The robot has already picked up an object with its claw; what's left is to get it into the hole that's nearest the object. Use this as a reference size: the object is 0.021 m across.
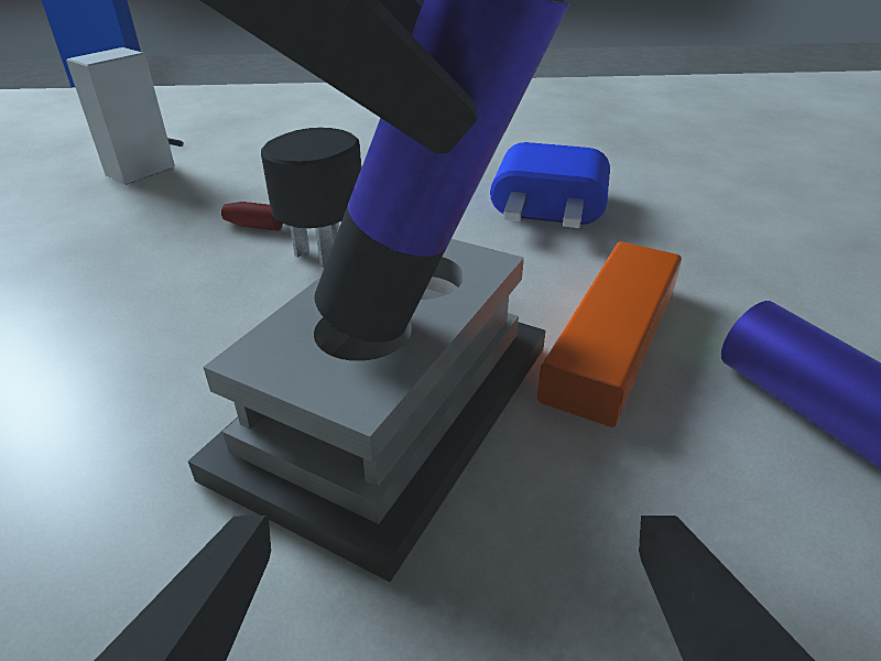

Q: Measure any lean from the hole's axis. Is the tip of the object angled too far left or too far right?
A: Too far left

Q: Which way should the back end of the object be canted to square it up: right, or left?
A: It should be canted left.

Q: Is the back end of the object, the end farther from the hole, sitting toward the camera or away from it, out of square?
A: Toward the camera

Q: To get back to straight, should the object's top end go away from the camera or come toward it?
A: Away

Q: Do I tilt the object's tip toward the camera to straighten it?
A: Yes.
